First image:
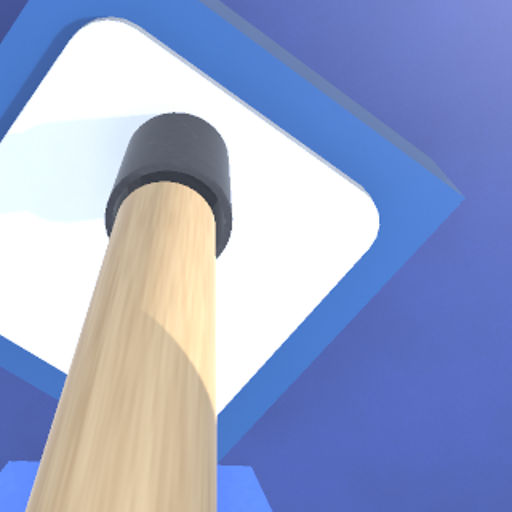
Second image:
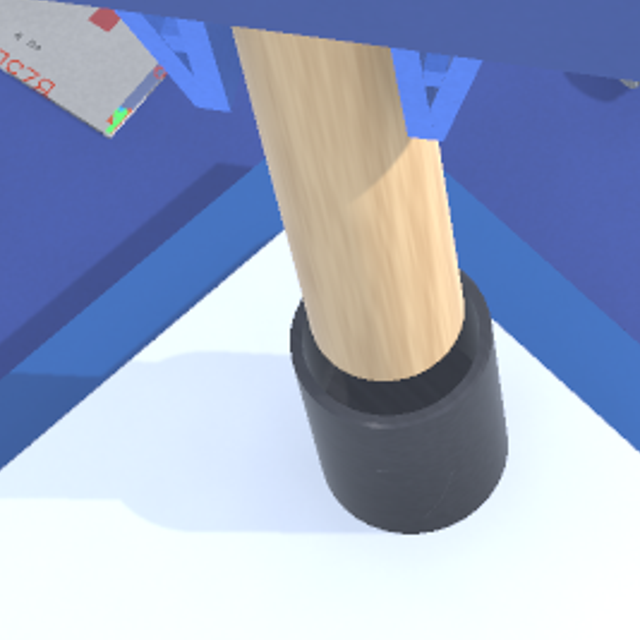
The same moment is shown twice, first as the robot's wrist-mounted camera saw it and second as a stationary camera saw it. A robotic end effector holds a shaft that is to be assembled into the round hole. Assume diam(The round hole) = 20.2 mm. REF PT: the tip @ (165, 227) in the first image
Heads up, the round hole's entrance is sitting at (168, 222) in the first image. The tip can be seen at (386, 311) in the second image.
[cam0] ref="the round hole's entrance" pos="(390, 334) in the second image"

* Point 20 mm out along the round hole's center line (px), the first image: (160, 281)
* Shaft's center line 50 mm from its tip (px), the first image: (133, 446)
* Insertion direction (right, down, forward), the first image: [0.01, -0.31, 0.95]
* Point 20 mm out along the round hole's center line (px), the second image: (373, 251)
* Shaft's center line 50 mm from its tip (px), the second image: (337, 78)
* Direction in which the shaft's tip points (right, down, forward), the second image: [0.04, 0.41, 0.91]
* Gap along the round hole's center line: 0.0040 m
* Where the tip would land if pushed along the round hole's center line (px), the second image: (390, 327)
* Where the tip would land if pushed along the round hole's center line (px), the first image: (166, 217)
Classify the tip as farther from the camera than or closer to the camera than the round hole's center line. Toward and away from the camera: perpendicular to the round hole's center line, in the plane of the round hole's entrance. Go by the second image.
Farther
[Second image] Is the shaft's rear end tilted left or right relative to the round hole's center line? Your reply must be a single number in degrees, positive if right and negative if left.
0
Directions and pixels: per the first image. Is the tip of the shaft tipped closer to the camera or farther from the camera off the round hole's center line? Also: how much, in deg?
0°
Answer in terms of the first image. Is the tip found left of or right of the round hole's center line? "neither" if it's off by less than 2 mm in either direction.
neither
